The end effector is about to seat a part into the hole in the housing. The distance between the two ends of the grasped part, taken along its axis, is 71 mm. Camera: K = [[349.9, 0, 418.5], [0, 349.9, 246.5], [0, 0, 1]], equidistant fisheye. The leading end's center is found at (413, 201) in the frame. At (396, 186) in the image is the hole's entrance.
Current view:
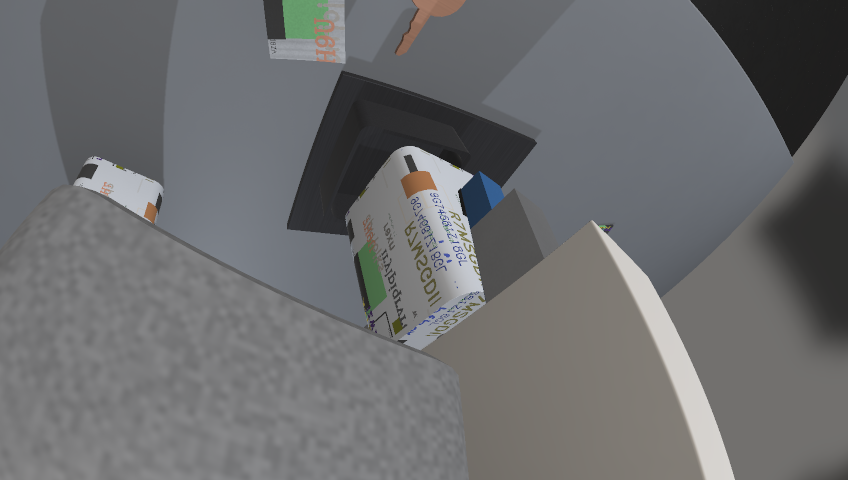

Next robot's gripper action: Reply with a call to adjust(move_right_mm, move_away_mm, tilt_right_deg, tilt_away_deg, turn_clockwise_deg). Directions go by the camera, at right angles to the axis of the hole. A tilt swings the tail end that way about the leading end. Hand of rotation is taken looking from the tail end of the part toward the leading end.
adjust(-5.4, -2.2, 0, 0, -10)
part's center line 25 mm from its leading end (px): (428, 240)
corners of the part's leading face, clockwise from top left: (402, 140), (485, 181), (421, 245), (338, 223)
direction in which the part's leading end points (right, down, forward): [-0.27, -0.77, 0.57]
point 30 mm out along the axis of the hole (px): (412, 232)
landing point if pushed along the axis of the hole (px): (407, 186)
